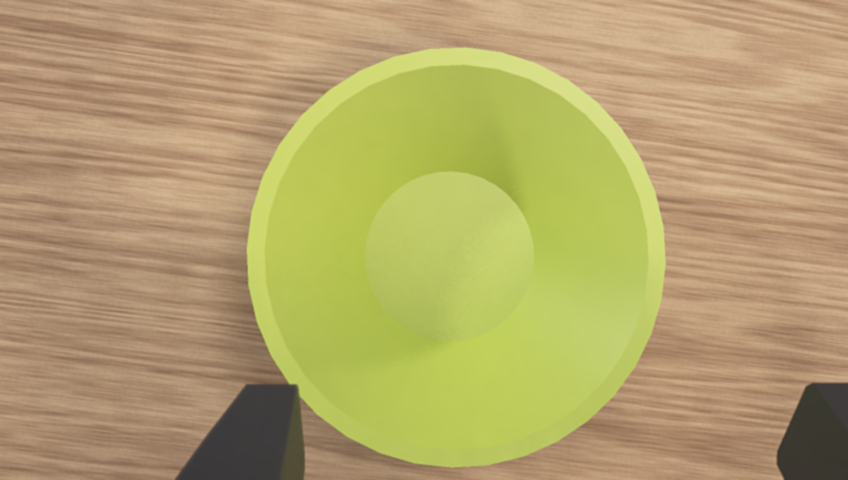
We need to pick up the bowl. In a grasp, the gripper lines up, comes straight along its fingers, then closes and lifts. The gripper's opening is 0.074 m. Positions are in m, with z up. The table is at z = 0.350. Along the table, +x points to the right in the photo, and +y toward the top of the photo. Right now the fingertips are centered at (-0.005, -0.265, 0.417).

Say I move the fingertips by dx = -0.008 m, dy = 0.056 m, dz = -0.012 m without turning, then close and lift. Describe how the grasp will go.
The fingers miss it, and close on air.

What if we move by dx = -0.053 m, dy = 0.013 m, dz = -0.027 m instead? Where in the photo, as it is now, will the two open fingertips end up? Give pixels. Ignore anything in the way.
(29, 317) and (432, 318)

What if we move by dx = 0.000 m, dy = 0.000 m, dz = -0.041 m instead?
(327, 376) and (683, 375)
